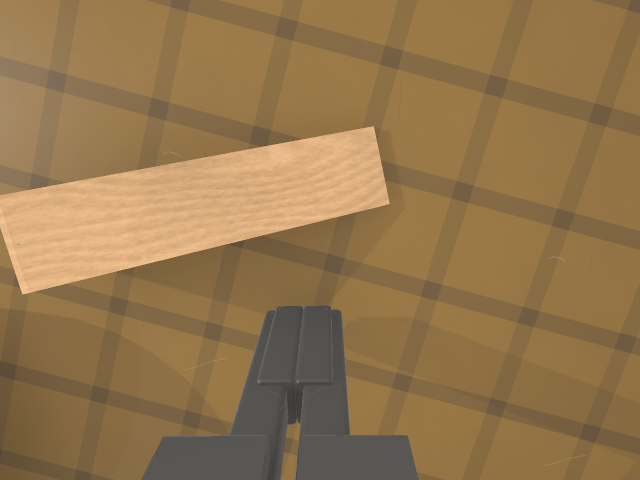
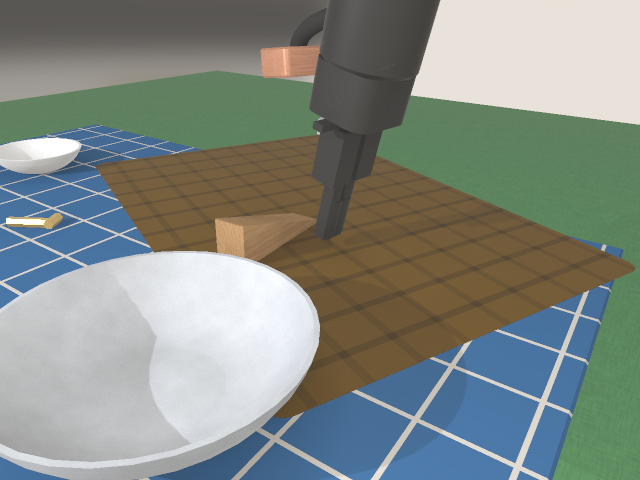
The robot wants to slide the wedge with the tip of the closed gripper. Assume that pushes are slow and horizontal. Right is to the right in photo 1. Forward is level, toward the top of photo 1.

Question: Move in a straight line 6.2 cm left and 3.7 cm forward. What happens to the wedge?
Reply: It slides, and turns clockwise by about 15° (seen from above).

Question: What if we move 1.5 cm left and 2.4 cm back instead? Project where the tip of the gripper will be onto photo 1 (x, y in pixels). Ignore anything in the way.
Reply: (265, 384)
